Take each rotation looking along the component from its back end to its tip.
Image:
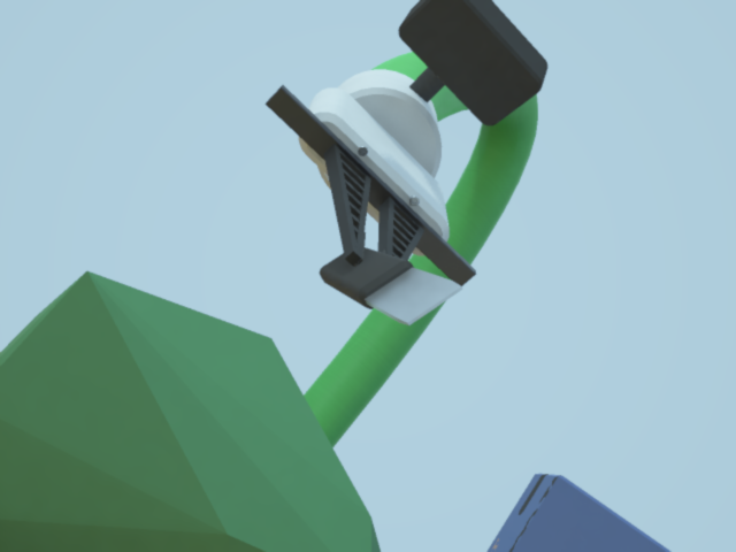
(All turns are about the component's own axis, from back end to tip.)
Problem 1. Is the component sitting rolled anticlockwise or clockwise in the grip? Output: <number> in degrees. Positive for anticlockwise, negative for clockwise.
16
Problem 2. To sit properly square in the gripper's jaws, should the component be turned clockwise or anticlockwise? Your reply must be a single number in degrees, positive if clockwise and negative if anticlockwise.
16
